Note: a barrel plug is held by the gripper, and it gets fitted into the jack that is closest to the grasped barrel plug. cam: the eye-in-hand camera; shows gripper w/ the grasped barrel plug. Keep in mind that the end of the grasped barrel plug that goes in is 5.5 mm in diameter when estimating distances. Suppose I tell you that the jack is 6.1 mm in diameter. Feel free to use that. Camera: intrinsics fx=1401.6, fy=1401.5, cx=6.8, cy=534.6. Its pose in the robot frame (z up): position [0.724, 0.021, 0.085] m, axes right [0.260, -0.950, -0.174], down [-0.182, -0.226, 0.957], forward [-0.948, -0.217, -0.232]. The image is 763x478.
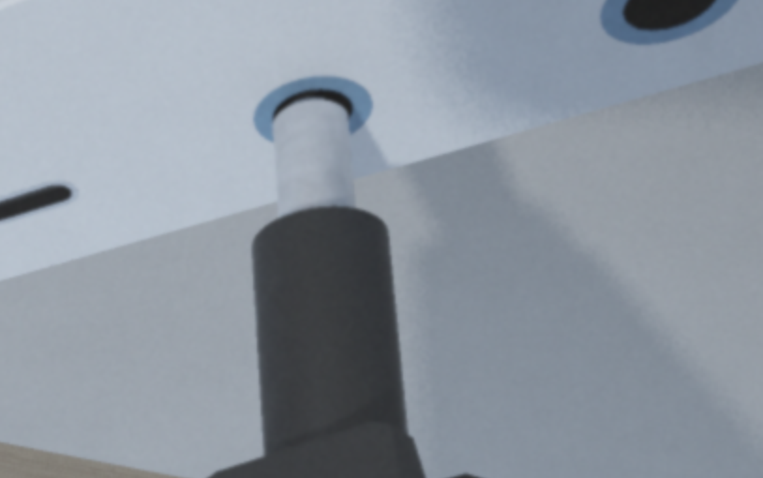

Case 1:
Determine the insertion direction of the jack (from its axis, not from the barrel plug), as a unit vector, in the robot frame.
[-0.14, 0.14, -0.98]

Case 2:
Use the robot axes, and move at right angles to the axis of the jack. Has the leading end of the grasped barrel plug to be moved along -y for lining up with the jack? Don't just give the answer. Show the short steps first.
Move right ≈ 0.2 mm, along [0.49, -0.85, -0.19]
Move to the far side ≈ 1.8 mm, along [-0.86, -0.50, 0.05]
y: 0.2 × -0.85 + 1.8 × -0.5 = -1.1 mm
=> Yes

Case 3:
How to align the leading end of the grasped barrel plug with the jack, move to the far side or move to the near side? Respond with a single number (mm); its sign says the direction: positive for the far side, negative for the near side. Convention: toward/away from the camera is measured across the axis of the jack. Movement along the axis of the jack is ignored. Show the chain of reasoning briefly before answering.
Tip at (309, 113), jack at (312, 113)
Gap along the axis ≈ 1.3 mm
Pushed straight in, it lands at (308, 99)
Its miss has a component of 14.0 px to the near side
Scale that way ≈ 7.99 px/mm
Offset = 14.0 / 7.99 = 1.8 mm
=> +1.8

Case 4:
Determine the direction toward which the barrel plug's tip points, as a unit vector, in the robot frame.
[-0.14, 0.14, -0.98]

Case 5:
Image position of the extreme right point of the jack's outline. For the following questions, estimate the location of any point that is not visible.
(353, 107)

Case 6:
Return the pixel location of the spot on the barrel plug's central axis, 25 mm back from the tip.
(333, 421)

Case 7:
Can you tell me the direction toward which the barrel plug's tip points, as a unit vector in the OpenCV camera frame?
[0.01, -0.94, 0.33]

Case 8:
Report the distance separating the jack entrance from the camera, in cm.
11.4 cm
